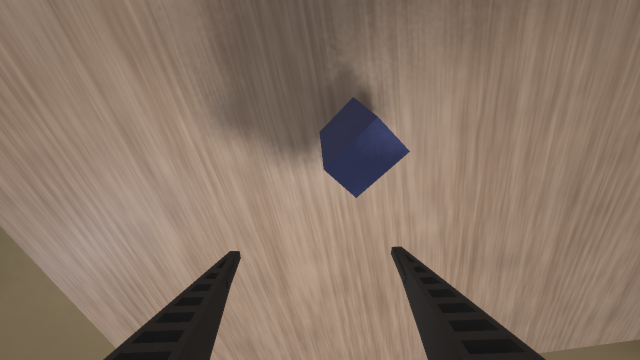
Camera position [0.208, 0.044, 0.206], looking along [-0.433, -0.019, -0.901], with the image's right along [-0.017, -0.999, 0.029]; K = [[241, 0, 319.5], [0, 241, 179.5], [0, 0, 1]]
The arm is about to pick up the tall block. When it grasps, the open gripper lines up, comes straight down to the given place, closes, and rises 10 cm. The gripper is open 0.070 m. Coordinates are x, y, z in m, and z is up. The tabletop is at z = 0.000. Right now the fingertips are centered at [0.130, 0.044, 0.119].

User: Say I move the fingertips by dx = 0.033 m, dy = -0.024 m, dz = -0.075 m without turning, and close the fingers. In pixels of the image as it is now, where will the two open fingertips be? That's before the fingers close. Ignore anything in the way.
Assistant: [297, 137] and [398, 136]

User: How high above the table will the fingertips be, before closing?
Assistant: 0.044 m

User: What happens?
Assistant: It's held firmly, and lifts cleanly.
